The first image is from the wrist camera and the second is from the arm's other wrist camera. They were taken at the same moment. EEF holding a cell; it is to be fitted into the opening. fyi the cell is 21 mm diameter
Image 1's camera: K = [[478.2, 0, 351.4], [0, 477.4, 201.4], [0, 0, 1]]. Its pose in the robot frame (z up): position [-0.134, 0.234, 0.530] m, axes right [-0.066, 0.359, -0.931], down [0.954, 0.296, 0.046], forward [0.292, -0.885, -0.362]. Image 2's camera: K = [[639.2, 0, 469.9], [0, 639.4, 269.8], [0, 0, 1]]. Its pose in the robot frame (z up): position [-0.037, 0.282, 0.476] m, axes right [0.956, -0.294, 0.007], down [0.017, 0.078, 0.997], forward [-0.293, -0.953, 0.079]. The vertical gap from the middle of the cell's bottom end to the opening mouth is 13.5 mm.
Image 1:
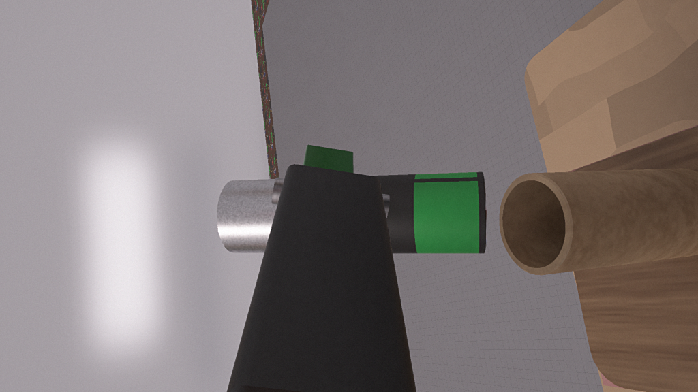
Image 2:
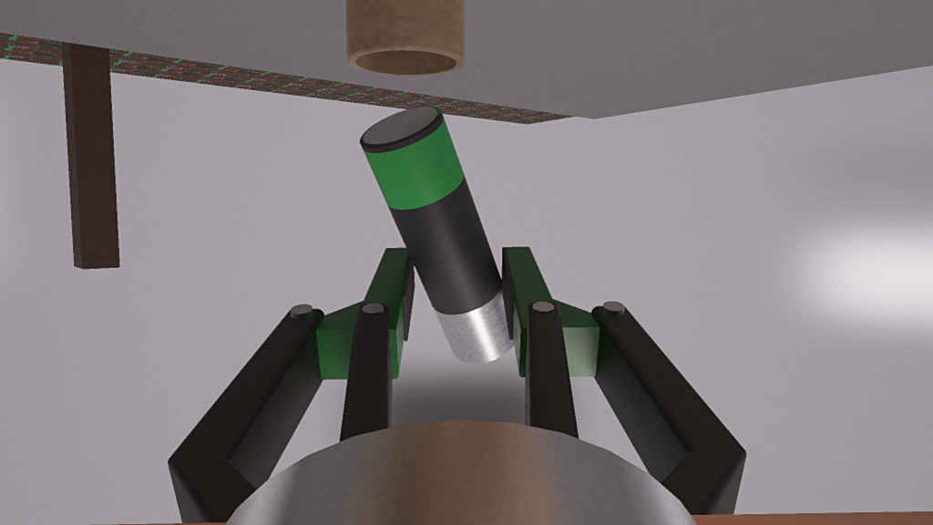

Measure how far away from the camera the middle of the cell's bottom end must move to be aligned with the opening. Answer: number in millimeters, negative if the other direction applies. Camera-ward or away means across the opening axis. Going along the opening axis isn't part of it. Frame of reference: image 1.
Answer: -1
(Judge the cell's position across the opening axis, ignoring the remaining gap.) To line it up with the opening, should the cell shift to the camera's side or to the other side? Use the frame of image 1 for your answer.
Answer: the camera's side
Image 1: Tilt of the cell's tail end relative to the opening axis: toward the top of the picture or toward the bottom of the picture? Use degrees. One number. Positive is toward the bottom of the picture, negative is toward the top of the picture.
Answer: -4
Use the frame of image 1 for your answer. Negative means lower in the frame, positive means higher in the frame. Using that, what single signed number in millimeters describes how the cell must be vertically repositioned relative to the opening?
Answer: -4 mm
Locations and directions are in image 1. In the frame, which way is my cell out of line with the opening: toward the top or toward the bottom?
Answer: top
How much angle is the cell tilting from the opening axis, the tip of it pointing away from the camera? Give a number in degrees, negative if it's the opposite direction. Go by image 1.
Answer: -34
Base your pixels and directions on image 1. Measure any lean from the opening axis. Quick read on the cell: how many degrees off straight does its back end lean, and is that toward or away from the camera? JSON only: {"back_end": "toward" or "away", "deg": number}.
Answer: {"back_end": "away", "deg": 34}
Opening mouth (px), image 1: [531, 224]
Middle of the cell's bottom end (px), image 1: [484, 212]
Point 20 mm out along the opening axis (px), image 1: [467, 229]
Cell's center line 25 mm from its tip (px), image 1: [388, 214]
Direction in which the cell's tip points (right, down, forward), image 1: [0.98, -0.02, -0.22]
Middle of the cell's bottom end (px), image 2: [399, 124]
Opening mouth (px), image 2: [406, 63]
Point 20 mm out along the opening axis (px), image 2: [407, 150]
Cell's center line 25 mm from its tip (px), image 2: [434, 212]
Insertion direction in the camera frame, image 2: [-0.01, -1.00, -0.08]
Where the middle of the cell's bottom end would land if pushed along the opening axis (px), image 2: [399, 67]
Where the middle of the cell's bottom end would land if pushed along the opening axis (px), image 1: [526, 209]
